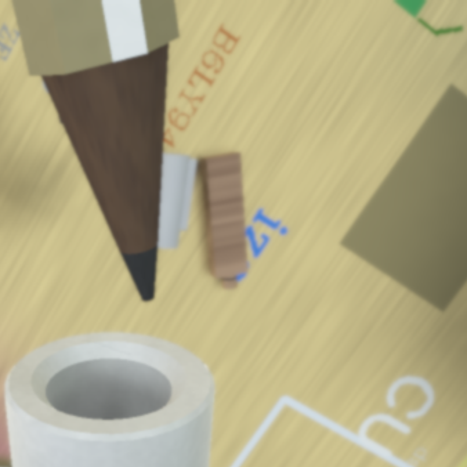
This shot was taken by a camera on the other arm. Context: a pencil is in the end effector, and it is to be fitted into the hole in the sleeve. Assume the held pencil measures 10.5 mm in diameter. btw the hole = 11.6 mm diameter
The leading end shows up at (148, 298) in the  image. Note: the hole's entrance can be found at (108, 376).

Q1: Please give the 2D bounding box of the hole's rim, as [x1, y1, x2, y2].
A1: [45, 347, 172, 411]
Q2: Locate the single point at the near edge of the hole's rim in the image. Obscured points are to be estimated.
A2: (106, 411)
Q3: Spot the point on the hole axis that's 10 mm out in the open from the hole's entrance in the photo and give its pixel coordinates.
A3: (106, 273)
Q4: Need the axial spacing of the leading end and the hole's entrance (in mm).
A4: 9
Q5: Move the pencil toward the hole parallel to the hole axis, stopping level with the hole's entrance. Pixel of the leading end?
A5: (146, 389)
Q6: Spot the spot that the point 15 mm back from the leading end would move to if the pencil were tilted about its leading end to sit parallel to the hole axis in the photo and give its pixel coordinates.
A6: (151, 102)
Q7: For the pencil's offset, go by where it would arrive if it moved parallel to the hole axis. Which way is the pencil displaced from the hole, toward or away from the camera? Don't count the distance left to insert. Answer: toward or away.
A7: toward
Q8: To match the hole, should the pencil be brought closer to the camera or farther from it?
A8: Farther
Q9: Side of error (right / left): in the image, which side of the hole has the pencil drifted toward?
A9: Right
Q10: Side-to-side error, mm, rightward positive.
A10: 3 mm
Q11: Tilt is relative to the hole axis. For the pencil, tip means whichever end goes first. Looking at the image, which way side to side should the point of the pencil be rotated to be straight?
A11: Left
